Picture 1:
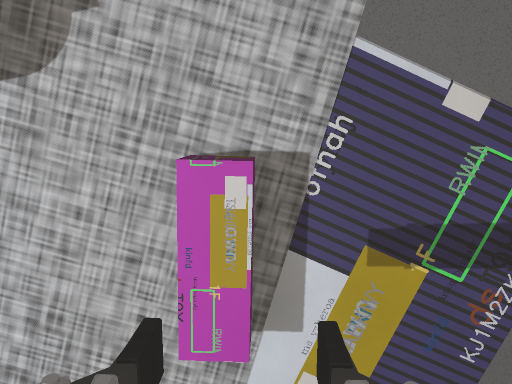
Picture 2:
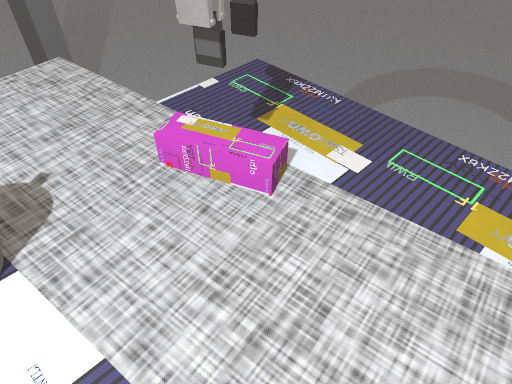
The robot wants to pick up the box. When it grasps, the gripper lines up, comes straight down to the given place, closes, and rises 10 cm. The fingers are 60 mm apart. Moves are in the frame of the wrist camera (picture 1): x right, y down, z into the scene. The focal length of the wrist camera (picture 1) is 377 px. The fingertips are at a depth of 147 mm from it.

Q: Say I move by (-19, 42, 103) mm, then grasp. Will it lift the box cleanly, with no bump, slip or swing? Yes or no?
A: Yes

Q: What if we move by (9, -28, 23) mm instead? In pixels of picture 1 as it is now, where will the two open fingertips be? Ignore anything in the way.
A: (196, 263) and (329, 265)

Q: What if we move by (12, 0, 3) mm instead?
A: (195, 343) and (346, 346)
